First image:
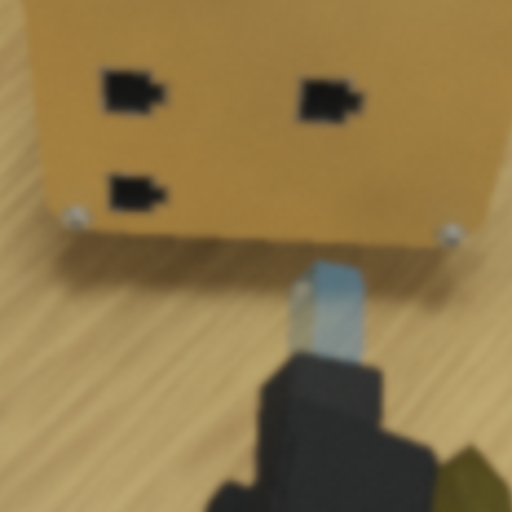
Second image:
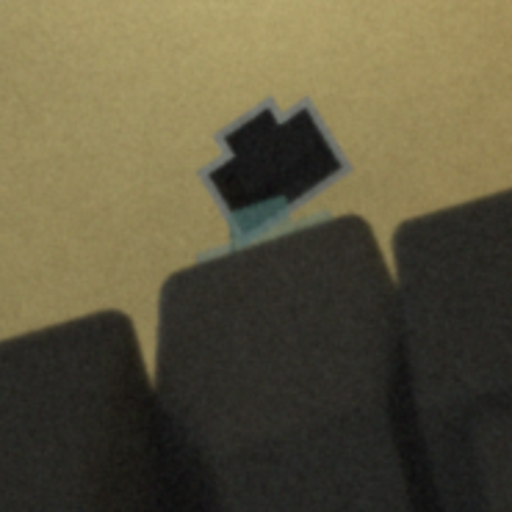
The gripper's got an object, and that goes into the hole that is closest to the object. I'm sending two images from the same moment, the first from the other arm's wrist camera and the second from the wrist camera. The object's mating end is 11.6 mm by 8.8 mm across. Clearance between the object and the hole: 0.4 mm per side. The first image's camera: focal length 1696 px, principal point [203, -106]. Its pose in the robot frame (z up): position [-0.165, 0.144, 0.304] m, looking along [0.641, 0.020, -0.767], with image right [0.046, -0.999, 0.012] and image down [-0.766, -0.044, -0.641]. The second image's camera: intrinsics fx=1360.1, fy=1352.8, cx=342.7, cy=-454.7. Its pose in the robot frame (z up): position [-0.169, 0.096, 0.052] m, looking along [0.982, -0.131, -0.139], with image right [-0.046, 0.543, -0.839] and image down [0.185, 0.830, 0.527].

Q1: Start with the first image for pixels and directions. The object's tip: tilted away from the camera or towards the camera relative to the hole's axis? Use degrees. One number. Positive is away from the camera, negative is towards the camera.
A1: -3
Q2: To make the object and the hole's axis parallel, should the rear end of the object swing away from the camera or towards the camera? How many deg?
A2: Towards, 3 degrees
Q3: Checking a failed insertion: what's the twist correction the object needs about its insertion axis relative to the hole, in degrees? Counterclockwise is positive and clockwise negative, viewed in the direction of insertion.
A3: 17°
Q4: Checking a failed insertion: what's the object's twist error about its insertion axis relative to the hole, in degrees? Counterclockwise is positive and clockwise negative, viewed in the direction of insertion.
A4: -17°
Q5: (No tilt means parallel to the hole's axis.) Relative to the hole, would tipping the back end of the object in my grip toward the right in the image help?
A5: Yes
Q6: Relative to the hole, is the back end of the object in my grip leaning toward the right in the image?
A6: No
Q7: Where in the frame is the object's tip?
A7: [324, 278]
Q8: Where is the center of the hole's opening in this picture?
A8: [324, 101]
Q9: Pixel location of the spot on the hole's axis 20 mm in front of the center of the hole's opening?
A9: [323, 211]
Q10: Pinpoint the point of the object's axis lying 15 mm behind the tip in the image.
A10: [320, 375]
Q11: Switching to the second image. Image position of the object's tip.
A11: [273, 270]
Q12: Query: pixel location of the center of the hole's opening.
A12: [275, 170]
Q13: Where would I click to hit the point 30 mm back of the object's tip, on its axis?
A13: [303, 430]
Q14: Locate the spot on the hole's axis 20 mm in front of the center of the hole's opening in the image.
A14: [274, 228]
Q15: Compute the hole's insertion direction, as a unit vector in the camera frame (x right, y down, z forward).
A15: [-0.05, 0.19, 0.98]
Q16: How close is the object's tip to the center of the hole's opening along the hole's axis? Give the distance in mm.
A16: 31.4 mm
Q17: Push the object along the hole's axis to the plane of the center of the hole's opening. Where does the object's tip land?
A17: [274, 170]
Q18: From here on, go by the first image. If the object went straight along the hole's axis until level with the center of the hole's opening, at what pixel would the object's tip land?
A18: [324, 101]
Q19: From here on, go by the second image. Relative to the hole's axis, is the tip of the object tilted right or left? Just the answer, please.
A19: Left
